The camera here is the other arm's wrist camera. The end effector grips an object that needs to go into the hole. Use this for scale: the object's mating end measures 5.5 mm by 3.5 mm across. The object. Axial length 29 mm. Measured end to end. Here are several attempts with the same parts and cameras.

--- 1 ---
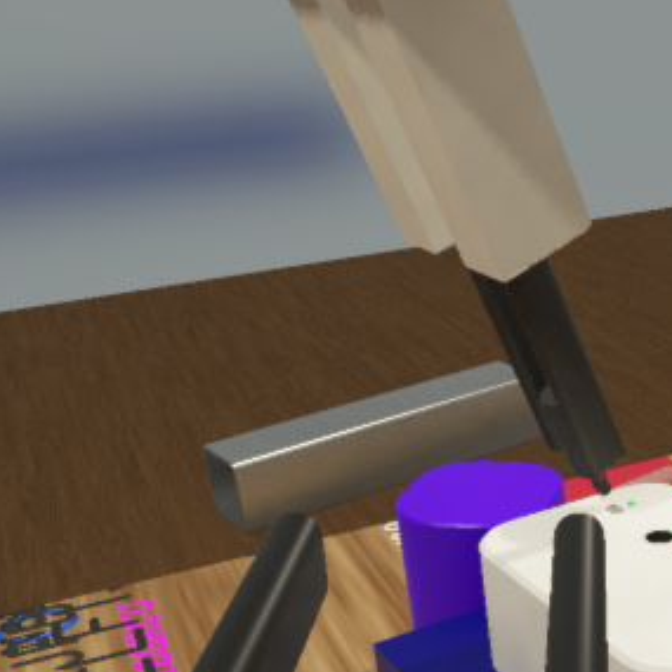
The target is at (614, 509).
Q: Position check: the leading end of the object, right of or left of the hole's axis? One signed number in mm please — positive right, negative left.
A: -2
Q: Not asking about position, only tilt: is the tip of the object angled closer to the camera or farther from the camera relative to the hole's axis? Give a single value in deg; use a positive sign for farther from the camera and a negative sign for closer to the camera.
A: +11

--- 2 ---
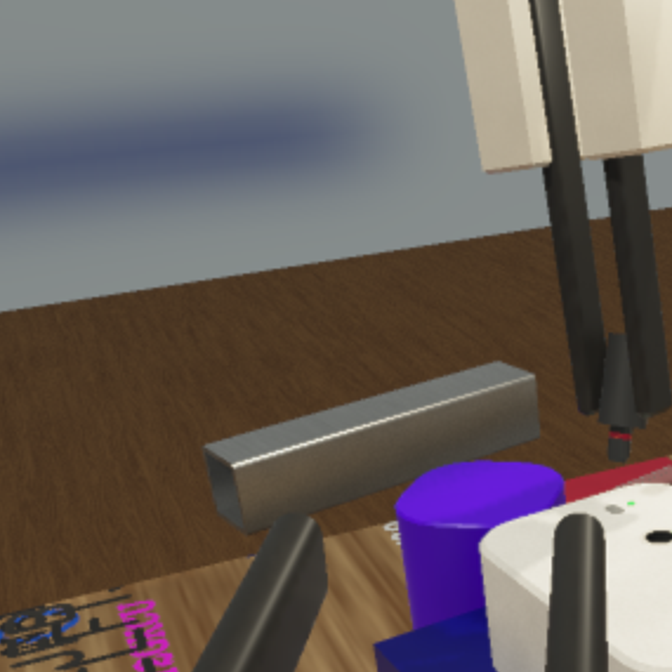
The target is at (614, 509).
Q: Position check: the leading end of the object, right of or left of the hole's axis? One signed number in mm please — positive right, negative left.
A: +1
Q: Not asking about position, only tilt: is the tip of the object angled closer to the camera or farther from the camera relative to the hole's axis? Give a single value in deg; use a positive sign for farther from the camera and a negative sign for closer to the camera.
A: -19

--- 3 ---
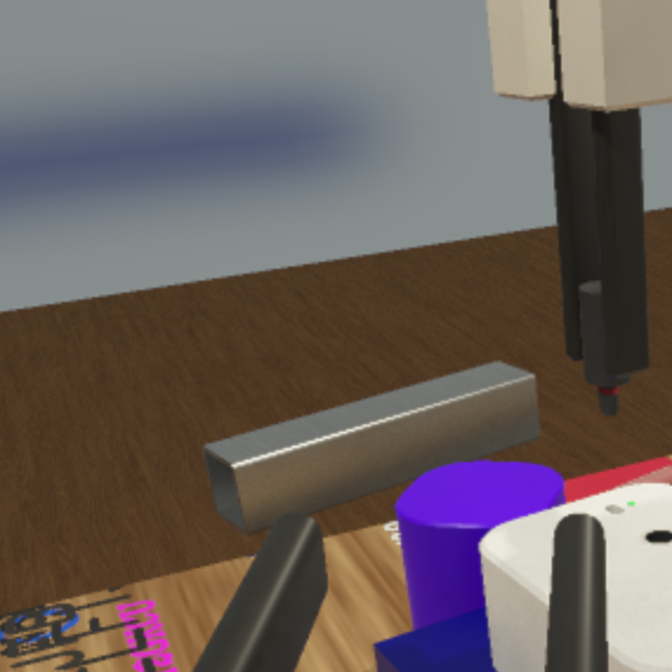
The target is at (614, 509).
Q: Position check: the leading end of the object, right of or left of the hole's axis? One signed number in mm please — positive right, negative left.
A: 0
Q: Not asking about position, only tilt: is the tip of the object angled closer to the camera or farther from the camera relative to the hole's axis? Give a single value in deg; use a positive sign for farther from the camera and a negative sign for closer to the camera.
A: 0

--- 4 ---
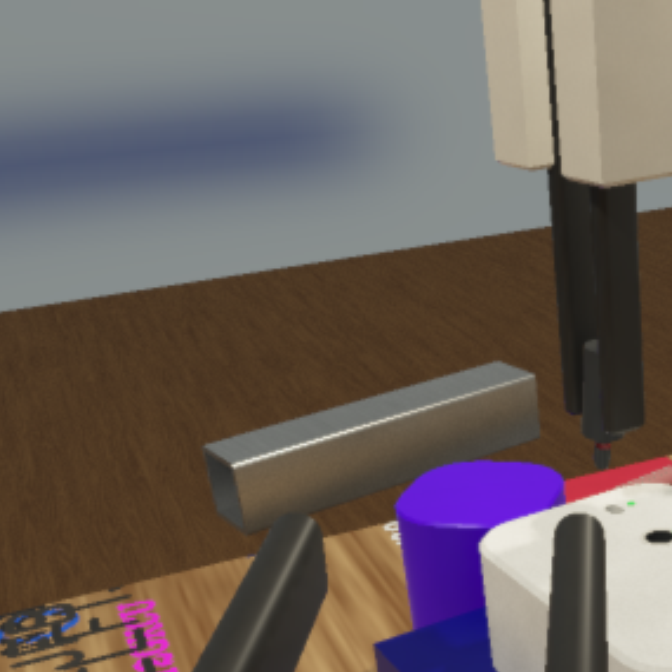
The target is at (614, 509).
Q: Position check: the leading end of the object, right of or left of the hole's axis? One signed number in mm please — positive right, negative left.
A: -3
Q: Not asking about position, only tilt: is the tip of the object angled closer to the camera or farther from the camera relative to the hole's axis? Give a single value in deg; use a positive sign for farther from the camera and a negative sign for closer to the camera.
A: -1

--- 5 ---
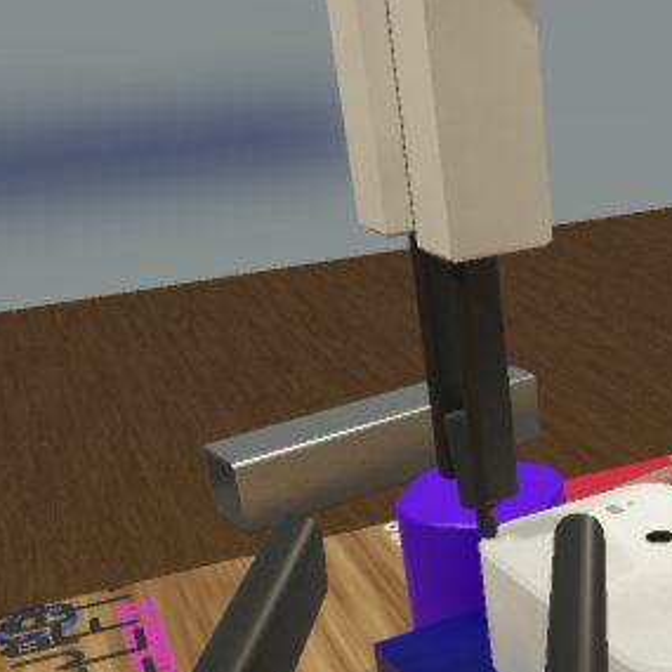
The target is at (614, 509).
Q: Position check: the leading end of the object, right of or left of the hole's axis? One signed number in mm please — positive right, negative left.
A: -29
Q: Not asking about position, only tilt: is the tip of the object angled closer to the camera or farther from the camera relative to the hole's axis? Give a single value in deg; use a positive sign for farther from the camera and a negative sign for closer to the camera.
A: -8
